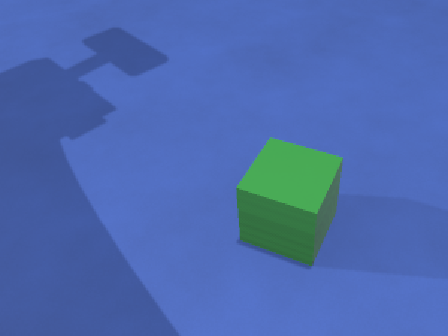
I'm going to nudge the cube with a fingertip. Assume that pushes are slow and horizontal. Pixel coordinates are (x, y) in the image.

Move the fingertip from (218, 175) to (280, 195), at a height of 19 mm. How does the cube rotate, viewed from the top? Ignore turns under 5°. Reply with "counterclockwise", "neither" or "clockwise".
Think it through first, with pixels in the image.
In the image, it goes mostly right.
The center of mass is at (290, 200).
The push's line passes through the center of mass.
Pushing right, through the center of mass, slides it with almost no turn.
Answer: neither
